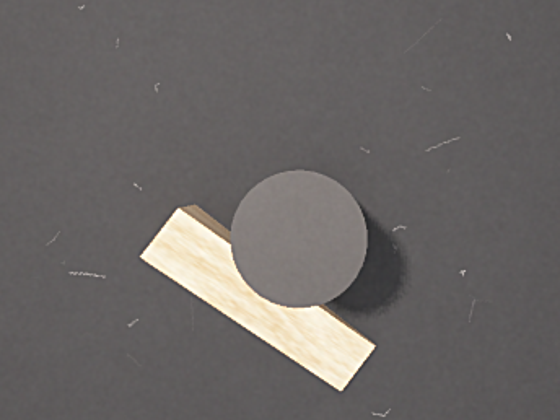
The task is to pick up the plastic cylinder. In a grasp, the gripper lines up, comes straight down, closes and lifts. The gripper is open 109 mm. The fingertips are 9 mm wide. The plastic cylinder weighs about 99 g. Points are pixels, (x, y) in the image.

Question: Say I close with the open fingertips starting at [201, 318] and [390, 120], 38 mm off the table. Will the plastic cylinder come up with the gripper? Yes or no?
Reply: Yes
